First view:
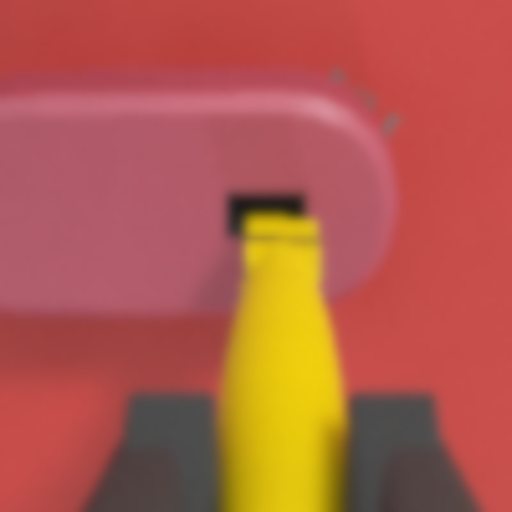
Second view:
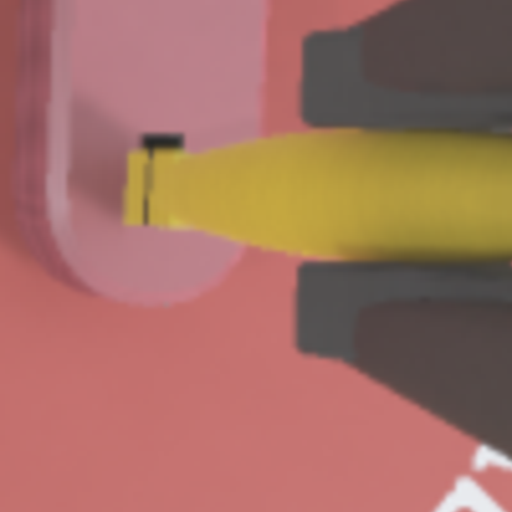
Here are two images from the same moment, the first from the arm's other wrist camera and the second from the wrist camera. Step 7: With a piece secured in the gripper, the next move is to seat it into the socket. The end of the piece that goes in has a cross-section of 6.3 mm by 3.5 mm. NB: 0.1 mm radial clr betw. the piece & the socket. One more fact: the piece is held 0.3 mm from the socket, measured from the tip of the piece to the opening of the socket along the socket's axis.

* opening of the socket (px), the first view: x=265, y=215
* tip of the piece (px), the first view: x=281, y=235
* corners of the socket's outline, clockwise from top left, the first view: x=228, y=196, x=302, y=195, x=302, y=234, x=229, y=235
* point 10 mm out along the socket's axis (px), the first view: x=268, y=259
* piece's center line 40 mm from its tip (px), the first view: x=281, y=473
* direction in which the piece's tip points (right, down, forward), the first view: [0.00, -0.40, 0.92]
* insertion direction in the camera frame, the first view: [-0.03, -0.36, 0.93]
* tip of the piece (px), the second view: x=143, y=189
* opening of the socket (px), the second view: x=161, y=173
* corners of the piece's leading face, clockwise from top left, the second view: x=128, y=152, x=164, y=155, x=159, y=226, x=122, y=223
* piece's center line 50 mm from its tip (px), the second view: x=478, y=197
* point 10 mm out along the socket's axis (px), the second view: x=217, y=177
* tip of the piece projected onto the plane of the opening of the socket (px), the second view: x=142, y=189
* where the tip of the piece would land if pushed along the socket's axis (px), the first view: x=281, y=234
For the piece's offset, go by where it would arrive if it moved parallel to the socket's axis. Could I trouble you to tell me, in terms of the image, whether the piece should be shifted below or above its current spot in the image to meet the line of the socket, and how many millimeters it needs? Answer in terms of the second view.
Above, 2 mm
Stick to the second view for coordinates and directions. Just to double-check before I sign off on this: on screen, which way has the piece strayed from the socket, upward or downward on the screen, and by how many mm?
Downward, 2 mm
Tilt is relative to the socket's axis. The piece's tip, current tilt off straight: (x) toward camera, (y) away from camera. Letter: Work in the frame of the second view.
y
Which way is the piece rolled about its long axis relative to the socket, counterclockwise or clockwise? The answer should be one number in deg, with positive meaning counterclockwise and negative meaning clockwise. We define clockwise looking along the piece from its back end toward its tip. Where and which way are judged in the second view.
-3
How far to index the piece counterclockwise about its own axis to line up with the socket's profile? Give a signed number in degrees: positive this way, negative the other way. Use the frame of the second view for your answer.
3
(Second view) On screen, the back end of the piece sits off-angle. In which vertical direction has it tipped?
Up
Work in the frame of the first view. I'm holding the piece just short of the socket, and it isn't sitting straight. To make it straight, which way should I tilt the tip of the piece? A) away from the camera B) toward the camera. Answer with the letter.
A
